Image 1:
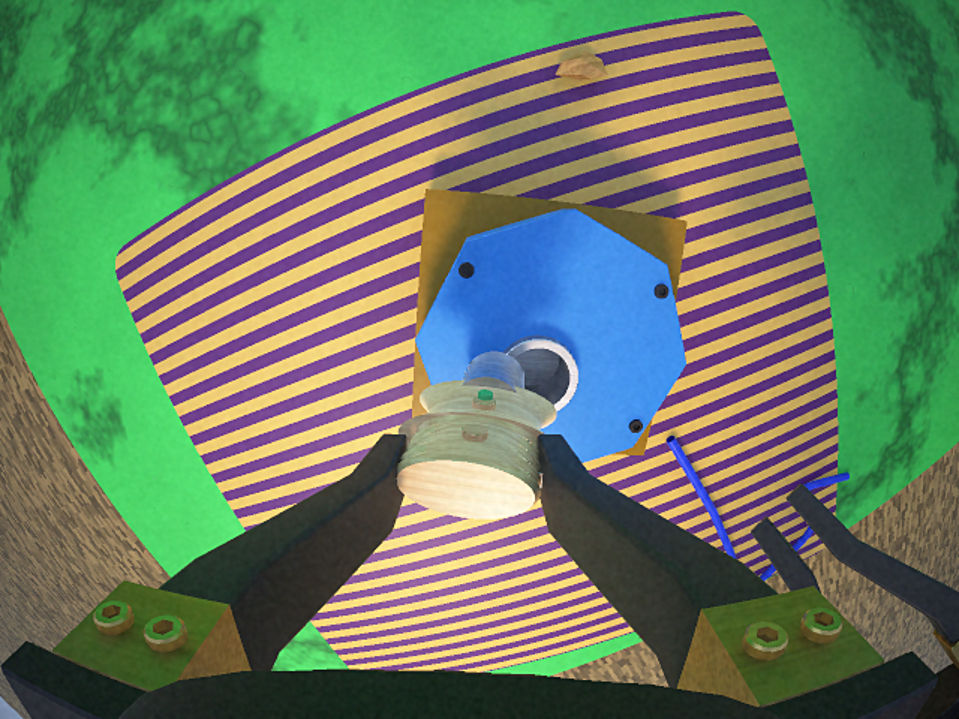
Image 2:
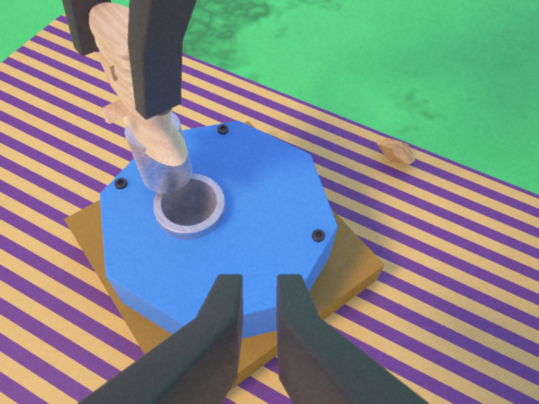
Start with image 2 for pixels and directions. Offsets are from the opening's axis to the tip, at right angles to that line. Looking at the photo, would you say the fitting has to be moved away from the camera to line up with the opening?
No

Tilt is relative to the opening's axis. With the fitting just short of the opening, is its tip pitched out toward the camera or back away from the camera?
Out toward the camera

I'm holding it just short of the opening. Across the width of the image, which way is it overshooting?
To the left.

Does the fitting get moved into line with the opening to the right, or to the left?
right

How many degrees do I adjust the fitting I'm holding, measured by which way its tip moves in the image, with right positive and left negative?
-3°

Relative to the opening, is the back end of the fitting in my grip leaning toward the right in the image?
No

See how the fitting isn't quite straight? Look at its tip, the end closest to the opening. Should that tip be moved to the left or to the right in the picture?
Left
